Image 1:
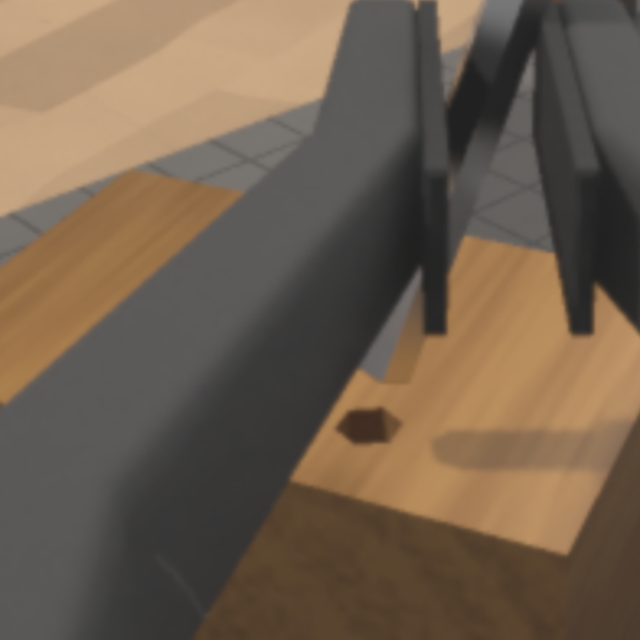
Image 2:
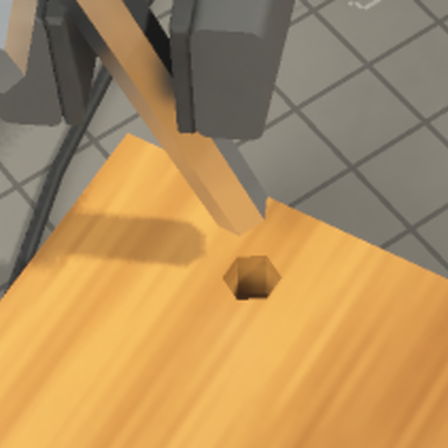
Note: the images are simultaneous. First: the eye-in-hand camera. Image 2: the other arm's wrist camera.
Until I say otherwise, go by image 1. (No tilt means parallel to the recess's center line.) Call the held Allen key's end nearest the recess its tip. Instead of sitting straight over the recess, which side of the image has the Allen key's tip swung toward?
Left

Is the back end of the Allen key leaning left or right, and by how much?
Right, 19°

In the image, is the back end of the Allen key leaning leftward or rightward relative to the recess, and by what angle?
Rightward, 19°

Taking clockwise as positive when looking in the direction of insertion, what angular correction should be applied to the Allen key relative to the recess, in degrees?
23°

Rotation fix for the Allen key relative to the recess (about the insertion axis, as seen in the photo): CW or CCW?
CW

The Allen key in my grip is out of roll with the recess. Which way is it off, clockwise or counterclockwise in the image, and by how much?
Counterclockwise, by 23°.

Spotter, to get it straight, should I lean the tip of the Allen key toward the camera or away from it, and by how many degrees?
Away from the camera, 6°

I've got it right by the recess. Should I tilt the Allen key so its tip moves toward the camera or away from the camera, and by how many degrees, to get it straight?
Tip away from the camera, 6°

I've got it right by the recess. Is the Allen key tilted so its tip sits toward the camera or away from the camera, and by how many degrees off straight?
Tip toward the camera, 6°

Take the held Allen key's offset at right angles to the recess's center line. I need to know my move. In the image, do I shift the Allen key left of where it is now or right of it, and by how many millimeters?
Left of it, 1 mm

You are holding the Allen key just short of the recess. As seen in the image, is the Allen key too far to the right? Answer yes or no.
Yes

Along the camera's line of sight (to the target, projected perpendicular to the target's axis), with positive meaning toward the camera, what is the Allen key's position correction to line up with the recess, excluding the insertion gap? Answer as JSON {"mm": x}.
{"mm": -3}

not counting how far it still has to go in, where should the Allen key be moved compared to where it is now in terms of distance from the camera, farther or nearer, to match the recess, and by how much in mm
farther, 3 mm
